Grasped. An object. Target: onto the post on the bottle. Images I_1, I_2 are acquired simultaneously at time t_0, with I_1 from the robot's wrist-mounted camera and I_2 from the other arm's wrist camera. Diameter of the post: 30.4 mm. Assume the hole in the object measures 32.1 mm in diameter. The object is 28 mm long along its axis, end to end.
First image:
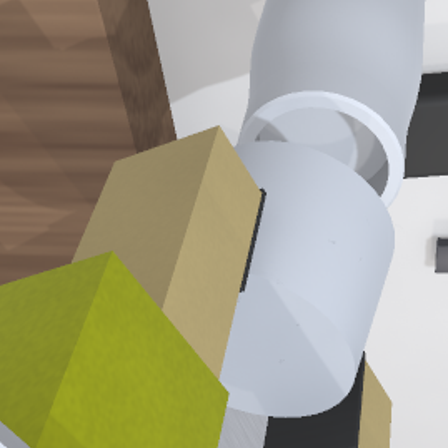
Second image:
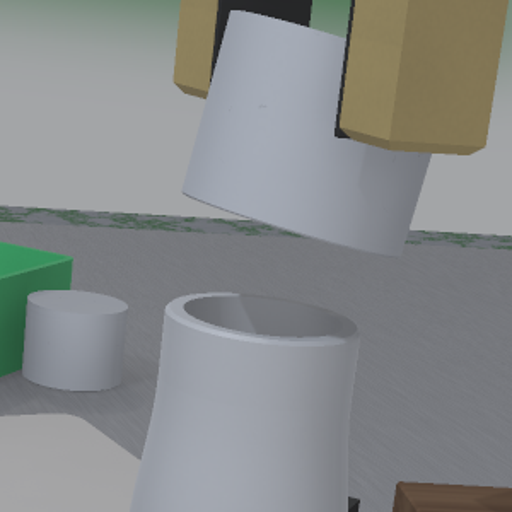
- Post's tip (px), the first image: [319, 168]
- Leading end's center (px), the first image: [295, 223]
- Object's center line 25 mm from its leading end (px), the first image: [248, 335]
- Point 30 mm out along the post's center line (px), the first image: [300, 282]
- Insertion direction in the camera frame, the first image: [0.06, -0.72, 0.69]
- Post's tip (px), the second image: [263, 315]
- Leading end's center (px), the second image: [291, 225]
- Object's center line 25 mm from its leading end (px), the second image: [338, 62]
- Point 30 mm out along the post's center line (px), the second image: [287, 119]
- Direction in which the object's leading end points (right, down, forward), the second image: [-0.29, 0.94, 0.19]
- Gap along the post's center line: 14.2 mm
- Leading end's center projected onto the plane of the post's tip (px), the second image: [280, 315]
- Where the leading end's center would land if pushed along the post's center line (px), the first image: [304, 173]
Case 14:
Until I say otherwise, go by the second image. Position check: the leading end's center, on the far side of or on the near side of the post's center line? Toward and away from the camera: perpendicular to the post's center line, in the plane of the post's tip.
Far side
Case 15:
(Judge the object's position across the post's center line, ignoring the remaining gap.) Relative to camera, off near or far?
Far
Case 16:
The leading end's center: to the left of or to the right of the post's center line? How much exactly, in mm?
Right, 2.5 mm
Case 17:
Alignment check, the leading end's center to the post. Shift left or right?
Left
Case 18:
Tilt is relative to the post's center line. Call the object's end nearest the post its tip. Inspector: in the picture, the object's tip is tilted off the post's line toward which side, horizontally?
Left
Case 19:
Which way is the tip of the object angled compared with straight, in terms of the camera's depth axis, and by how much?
Toward the camera, 6°
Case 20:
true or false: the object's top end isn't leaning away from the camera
false
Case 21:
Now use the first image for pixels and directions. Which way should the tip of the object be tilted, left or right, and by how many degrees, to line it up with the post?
Left, 9 degrees
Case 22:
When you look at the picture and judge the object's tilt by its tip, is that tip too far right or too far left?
The tip is too far right.
